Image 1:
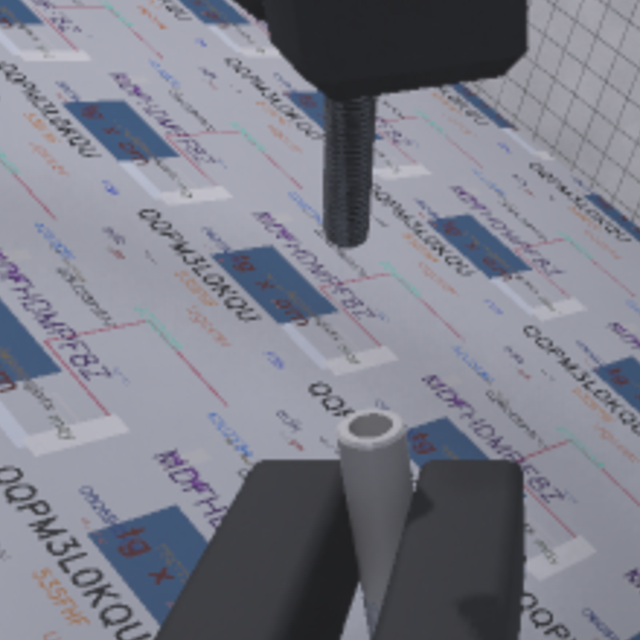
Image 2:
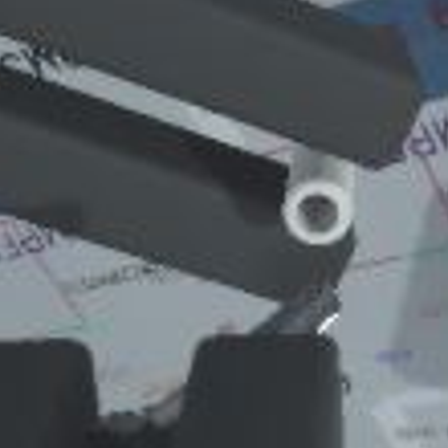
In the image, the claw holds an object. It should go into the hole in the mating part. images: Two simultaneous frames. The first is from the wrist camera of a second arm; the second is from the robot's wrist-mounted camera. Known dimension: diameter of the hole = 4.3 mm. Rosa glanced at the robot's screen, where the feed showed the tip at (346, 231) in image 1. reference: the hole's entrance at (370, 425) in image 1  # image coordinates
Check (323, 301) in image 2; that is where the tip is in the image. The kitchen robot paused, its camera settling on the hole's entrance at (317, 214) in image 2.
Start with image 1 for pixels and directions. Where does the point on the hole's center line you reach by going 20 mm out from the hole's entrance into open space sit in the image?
(343, 231)
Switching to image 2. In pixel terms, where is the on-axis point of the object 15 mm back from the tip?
(233, 374)
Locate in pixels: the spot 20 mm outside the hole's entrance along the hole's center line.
(307, 299)
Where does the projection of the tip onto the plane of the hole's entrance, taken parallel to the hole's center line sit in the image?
(331, 219)
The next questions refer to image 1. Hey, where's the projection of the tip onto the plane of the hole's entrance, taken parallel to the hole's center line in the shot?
(371, 417)
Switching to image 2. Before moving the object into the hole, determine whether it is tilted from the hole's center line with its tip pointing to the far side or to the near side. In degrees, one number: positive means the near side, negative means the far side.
5
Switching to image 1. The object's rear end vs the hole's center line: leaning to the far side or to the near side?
near side
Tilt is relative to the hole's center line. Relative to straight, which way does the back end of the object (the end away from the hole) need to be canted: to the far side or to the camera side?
Far side
